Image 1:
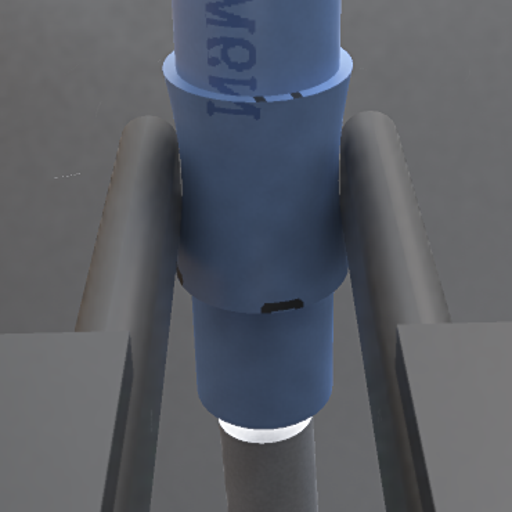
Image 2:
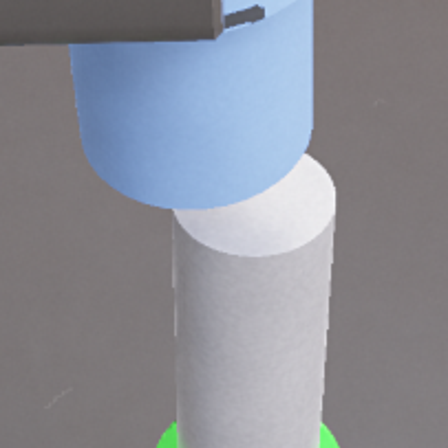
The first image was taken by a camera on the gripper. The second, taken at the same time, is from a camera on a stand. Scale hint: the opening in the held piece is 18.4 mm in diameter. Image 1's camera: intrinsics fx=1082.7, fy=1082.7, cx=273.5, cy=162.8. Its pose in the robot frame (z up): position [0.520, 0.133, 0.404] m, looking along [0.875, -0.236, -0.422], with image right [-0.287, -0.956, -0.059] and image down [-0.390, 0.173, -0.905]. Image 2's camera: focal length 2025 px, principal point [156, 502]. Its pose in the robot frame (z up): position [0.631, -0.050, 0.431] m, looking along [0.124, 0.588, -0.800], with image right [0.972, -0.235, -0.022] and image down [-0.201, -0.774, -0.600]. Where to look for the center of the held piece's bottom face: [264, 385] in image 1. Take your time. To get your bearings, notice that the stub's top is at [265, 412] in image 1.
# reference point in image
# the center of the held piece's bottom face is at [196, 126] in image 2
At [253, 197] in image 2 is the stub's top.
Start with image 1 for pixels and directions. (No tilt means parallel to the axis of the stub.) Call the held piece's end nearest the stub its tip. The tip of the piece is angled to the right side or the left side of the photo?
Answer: It is angled to the left side.
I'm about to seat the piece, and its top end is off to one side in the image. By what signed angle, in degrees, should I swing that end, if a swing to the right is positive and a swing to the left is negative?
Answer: -2.5°
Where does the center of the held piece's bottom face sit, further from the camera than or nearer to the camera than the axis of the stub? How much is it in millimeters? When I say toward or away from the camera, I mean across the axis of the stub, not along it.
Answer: Nearer, 5.9 mm
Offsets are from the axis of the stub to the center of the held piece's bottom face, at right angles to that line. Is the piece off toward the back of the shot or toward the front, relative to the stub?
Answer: Toward the front
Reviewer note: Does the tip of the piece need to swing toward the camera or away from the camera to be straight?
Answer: The tip needs to swing 2.3° toward the camera.
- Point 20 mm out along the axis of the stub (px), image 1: [258, 318]
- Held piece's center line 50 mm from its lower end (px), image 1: [259, 120]
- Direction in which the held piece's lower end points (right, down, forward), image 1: [0.01, 0.89, 0.46]
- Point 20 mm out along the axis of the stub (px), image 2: [256, 47]
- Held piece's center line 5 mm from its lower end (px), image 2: [193, 89]
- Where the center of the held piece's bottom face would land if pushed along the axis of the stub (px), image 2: [196, 199]
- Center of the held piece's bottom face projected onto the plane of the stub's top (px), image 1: [268, 433]
